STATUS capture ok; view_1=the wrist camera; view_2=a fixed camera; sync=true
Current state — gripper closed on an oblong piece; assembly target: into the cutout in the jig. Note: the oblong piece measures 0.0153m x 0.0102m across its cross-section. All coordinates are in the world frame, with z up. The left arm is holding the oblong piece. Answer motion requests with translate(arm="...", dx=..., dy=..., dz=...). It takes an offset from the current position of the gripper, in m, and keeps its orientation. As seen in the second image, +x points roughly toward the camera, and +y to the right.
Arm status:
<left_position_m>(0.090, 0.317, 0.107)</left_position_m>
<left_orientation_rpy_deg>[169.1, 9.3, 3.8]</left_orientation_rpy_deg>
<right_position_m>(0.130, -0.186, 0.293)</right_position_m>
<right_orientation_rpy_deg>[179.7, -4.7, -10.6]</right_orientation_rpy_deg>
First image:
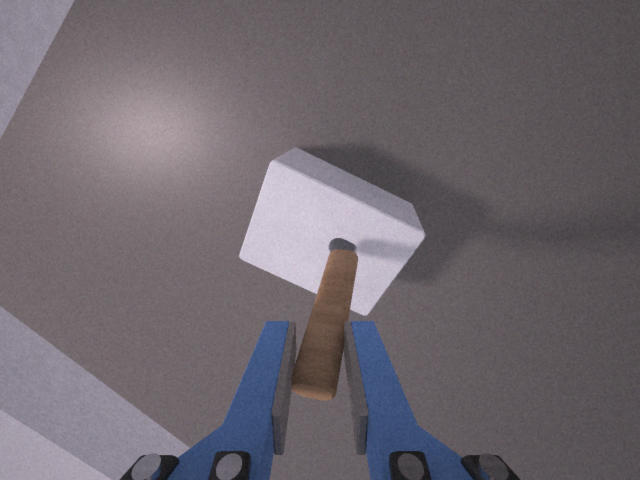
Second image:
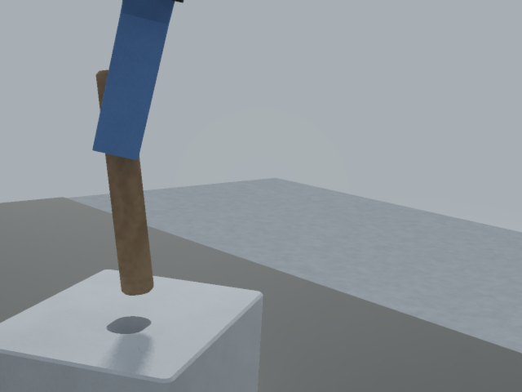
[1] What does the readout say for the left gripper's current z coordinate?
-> 0.107 m

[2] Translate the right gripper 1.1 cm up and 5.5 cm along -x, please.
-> translate(arm="right", dx=-0.055, dy=0.000, dz=0.011)
